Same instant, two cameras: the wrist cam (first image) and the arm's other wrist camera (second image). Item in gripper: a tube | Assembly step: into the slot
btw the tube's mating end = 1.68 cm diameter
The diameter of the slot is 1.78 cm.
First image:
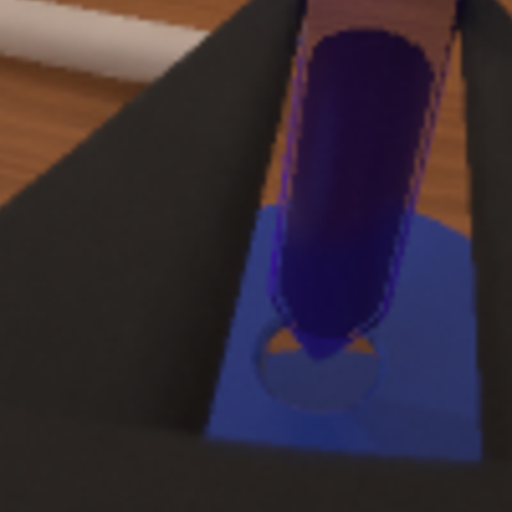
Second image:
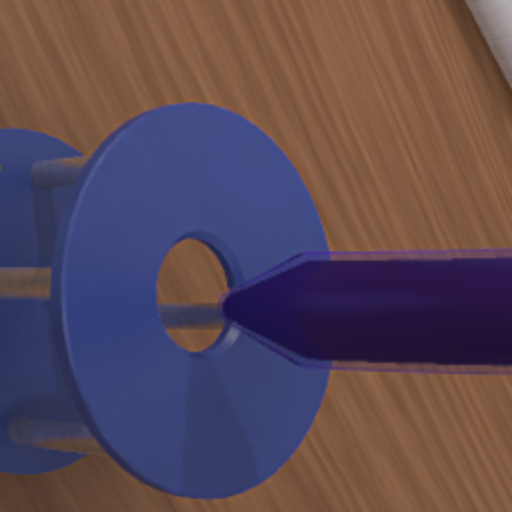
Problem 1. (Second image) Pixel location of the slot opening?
(202, 295)
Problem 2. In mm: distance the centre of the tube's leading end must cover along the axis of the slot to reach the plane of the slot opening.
6.8 mm
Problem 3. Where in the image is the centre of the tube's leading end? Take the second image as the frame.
(226, 307)
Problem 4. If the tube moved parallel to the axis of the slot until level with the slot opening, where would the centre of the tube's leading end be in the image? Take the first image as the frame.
(317, 373)
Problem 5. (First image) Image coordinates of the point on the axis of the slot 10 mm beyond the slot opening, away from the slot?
(322, 320)
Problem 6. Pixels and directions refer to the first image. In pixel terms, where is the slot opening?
(319, 357)
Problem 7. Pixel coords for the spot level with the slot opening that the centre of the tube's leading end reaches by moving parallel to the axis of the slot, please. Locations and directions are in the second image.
(193, 307)
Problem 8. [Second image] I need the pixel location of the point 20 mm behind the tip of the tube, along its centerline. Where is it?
(337, 310)
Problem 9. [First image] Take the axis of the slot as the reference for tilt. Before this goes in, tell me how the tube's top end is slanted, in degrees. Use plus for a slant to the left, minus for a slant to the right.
-4°
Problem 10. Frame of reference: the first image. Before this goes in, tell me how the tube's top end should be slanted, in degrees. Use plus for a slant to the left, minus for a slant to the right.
+4°
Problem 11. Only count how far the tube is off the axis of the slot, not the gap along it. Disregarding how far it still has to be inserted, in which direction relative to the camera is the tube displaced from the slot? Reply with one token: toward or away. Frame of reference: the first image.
toward
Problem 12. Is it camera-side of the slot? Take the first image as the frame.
Yes.
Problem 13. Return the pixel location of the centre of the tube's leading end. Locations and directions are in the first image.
(318, 349)
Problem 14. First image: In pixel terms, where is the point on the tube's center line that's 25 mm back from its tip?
(339, 244)
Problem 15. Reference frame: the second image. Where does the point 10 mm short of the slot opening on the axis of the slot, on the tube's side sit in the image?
(251, 294)
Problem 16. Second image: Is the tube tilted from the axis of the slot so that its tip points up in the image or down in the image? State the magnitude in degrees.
3° up
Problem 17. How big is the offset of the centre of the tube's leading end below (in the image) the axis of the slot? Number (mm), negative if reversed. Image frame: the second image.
1.9
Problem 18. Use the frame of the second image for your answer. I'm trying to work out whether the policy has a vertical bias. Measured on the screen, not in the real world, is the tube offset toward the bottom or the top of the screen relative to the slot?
Bottom
